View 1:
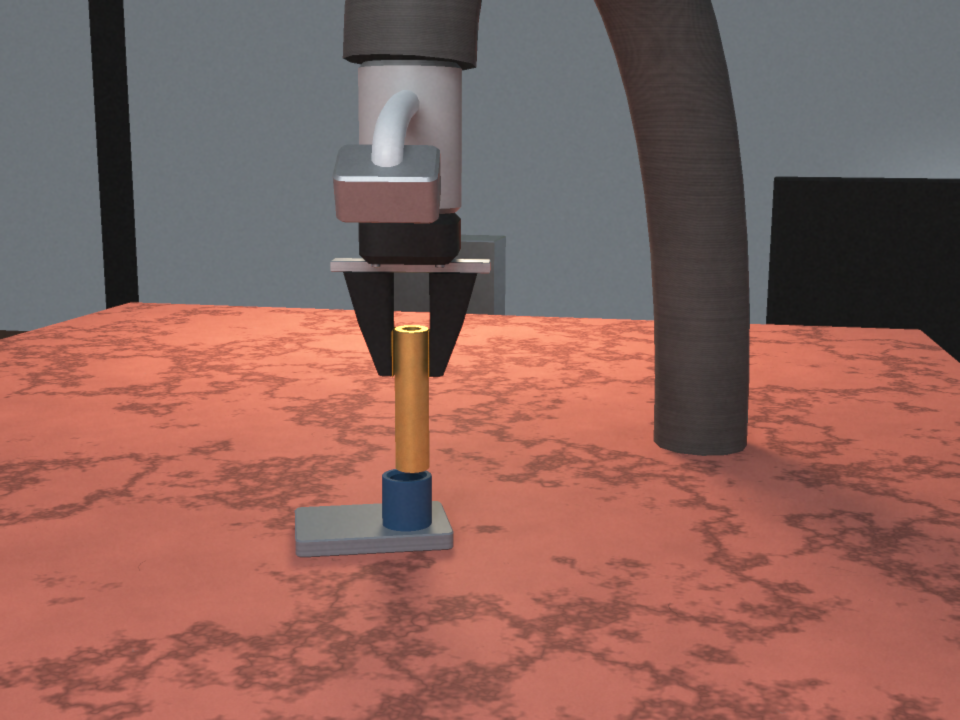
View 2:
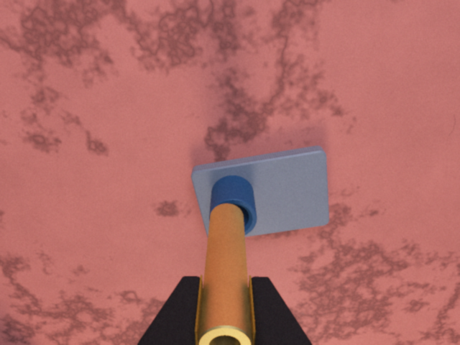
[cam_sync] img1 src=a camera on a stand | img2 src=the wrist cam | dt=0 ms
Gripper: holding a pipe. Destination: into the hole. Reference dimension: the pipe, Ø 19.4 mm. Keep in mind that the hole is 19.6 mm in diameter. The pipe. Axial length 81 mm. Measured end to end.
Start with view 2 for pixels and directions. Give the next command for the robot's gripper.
Tilt the pipe's back end 2.9 degrees farther from the camera, pivoting on its tip. Shift the pipe 0.0037 m right and 0.0059 m farther from the camera. Then push it straight in.
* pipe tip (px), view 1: (412,467)
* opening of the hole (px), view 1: (406,474)
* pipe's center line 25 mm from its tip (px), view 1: (412,425)
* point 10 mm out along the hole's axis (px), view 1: (406,458)
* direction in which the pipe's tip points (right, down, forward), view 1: [-0.01, 0.97, 0.24]
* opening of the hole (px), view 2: (233,219)
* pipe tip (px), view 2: (226,217)
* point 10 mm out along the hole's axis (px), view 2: (233,230)
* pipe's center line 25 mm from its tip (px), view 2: (226,245)
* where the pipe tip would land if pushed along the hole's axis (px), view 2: (226,211)
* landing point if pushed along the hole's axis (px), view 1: (412,477)
